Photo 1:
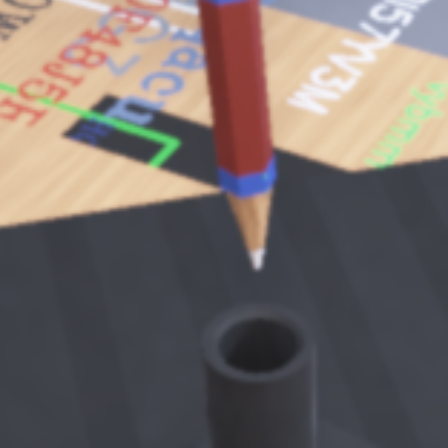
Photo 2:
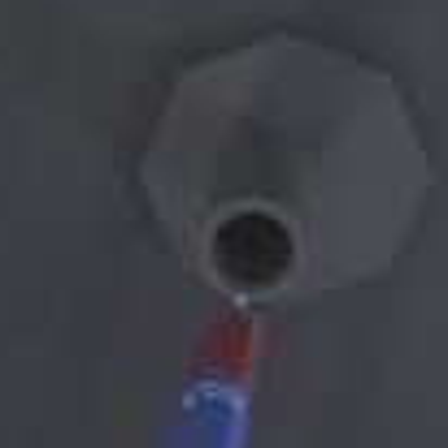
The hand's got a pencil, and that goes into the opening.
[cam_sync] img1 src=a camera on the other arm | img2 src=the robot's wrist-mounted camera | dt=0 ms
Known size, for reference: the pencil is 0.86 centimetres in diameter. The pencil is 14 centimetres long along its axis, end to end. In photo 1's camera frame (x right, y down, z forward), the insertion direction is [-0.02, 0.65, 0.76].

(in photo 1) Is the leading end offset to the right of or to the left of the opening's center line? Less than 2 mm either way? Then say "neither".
neither
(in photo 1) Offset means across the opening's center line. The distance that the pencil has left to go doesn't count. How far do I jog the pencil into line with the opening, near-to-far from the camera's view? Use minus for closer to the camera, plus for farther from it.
+3 mm
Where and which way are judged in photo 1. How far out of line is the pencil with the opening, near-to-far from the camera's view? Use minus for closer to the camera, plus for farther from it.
-3 mm
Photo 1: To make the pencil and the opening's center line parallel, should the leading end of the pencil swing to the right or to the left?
left
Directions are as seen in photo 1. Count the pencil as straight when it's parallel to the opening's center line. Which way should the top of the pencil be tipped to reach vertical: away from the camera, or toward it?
toward
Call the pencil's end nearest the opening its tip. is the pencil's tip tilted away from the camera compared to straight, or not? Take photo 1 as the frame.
no
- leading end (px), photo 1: (257, 266)
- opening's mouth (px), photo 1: (258, 341)
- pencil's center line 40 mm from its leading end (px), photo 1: (231, 33)
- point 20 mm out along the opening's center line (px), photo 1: (254, 249)
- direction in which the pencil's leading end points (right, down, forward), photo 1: [0.03, 0.67, 0.74]
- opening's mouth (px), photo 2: (251, 250)
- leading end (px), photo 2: (241, 300)
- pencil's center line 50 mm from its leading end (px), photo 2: (215, 407)
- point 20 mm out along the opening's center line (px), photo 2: (247, 287)
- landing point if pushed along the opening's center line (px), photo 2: (245, 264)
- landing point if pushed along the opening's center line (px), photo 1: (261, 352)
